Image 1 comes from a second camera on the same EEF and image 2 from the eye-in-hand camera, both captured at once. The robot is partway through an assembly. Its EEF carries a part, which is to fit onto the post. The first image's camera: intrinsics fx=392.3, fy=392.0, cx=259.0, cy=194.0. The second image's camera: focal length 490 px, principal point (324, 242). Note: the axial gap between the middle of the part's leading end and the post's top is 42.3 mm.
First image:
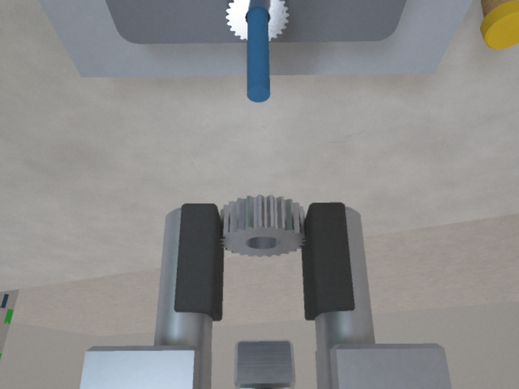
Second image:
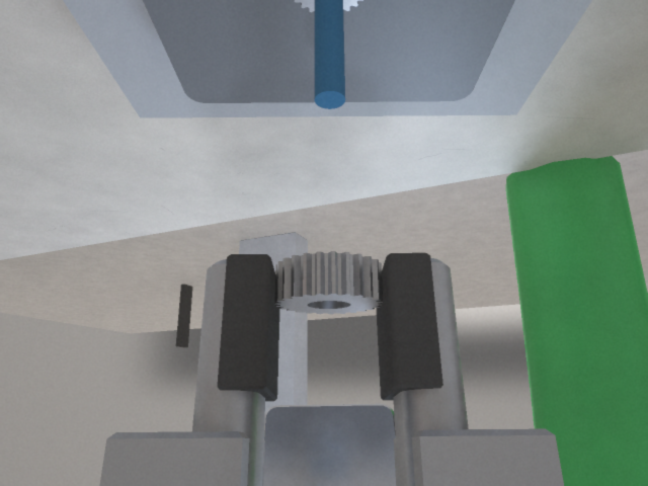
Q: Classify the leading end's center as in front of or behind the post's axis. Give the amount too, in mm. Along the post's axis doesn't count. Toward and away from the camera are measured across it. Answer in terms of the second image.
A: 0 mm

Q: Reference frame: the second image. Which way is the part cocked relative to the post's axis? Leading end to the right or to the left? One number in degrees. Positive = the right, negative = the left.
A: 0
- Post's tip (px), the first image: (258, 94)
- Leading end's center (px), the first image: (262, 213)
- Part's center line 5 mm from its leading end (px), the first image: (262, 230)
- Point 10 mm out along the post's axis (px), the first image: (258, 119)
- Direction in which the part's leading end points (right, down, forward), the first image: [-0.01, -0.89, 0.46]
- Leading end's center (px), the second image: (328, 266)
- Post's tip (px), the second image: (330, 100)
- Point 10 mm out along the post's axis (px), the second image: (330, 136)
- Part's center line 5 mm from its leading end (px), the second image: (328, 289)
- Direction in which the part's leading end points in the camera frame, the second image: [0.00, -0.95, 0.31]
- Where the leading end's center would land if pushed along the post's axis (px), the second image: (327, 99)
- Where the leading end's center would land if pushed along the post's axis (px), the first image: (260, 95)
